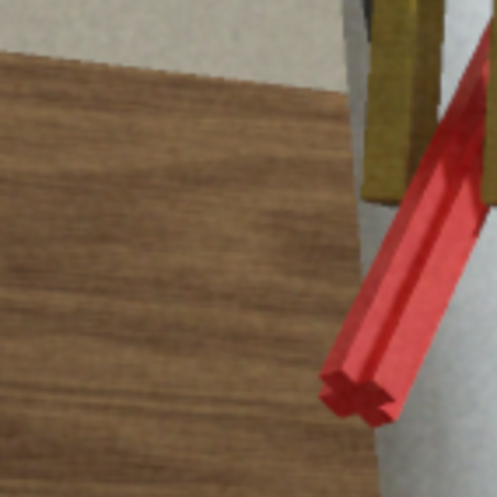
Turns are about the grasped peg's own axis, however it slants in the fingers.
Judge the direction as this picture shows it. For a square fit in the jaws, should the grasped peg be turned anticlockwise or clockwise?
Clockwise
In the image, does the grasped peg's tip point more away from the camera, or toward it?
Toward
